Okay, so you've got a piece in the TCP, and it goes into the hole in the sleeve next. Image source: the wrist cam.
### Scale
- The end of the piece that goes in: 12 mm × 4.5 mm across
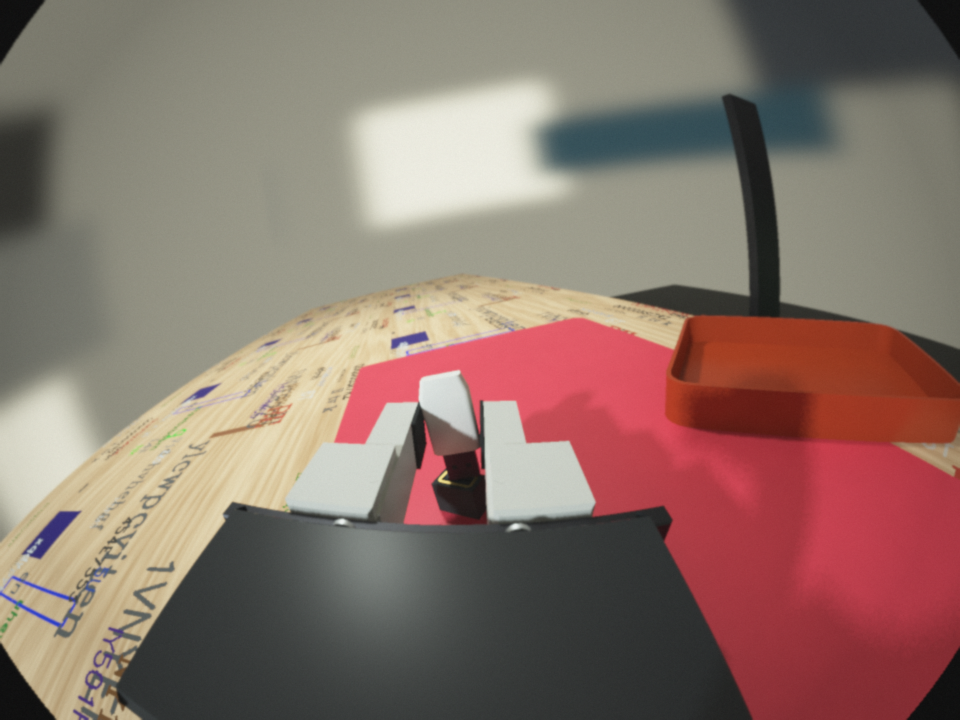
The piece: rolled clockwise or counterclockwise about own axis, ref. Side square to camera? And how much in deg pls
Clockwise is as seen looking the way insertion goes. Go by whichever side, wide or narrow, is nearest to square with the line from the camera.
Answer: clockwise, 10 degrees

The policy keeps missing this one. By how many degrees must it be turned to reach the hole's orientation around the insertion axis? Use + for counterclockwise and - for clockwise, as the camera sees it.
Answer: -28°

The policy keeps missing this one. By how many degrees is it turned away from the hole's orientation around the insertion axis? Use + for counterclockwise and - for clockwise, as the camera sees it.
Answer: 28°

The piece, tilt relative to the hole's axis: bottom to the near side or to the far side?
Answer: near side

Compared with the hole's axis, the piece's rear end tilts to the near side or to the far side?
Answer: far side

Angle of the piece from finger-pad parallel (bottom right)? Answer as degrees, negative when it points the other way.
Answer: 10
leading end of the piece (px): (465, 475)
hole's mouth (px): (457, 478)
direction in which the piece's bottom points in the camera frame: [0.20, 0.96, 0.20]

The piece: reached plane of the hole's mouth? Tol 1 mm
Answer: yes
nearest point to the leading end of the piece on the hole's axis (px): (457, 477)
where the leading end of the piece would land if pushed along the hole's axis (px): (465, 476)
